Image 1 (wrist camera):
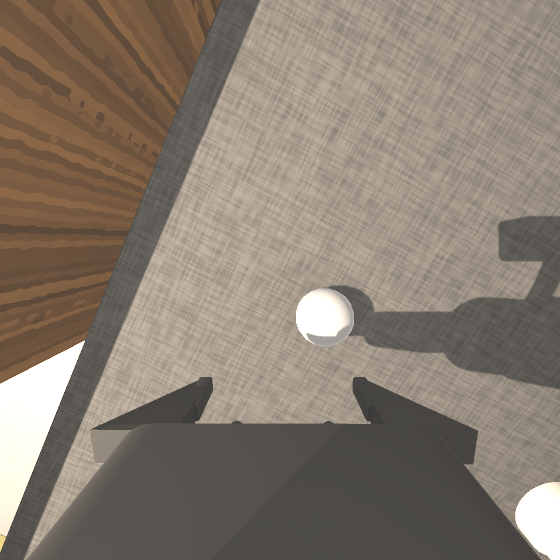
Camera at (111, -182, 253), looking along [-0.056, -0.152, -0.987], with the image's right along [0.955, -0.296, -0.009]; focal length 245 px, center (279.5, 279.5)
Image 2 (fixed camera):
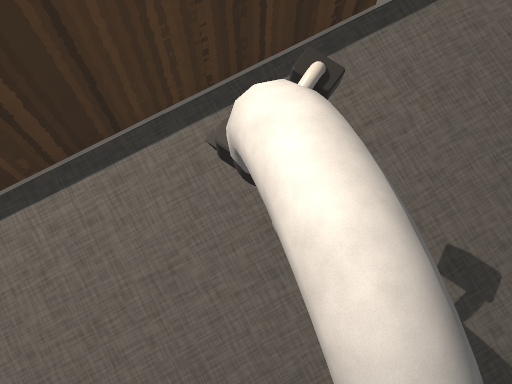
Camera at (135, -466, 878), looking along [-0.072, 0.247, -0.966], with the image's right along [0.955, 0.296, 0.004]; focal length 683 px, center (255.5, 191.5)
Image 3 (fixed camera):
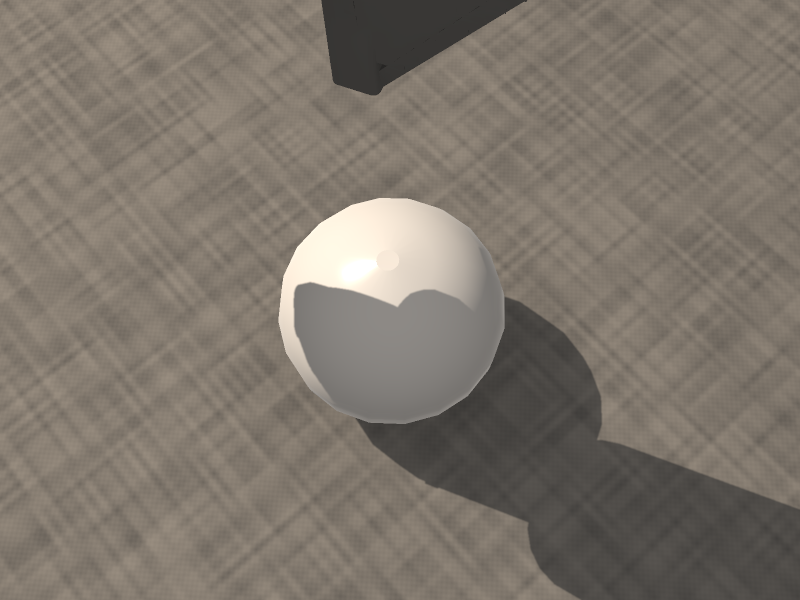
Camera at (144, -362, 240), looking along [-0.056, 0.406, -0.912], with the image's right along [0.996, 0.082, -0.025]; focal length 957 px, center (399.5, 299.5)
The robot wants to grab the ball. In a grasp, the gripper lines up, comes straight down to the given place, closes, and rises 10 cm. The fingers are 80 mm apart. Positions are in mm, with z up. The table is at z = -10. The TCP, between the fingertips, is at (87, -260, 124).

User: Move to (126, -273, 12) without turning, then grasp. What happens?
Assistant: It's held firmly, and lifts cleanly.

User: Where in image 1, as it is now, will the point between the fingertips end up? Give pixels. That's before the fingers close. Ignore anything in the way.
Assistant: (322, 321)
